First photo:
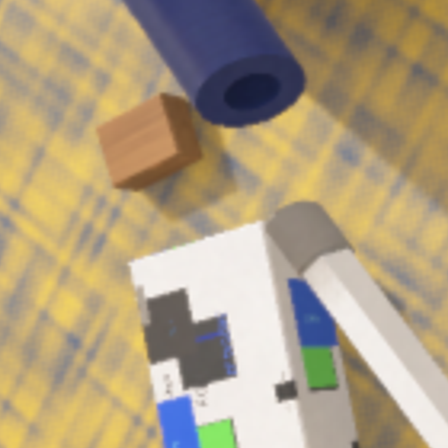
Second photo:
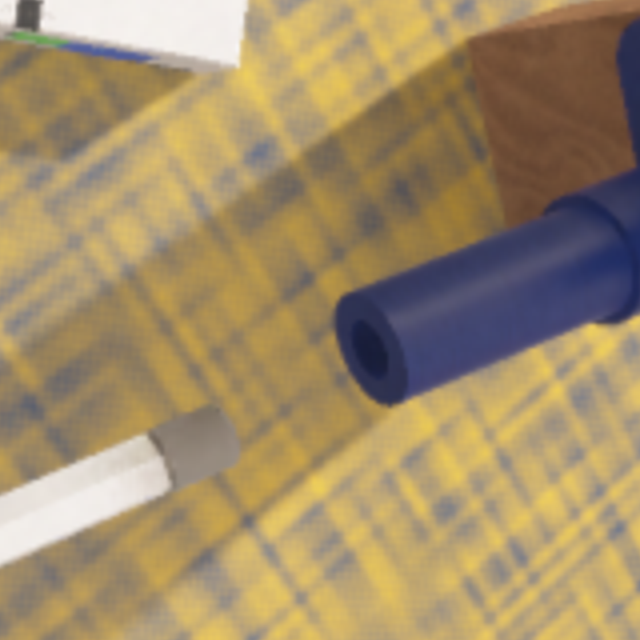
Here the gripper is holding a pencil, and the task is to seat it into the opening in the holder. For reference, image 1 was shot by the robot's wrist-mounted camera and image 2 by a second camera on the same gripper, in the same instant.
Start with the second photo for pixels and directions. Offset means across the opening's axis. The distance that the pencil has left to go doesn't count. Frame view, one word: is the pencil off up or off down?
down
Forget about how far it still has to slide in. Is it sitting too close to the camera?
Yes
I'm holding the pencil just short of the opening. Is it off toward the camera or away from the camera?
It's off toward the camera.
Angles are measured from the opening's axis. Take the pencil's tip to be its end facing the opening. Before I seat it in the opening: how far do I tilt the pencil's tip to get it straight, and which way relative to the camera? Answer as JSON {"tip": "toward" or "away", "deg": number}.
{"tip": "away", "deg": 2}
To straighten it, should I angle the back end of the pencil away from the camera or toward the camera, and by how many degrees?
Toward the camera, 2 degrees
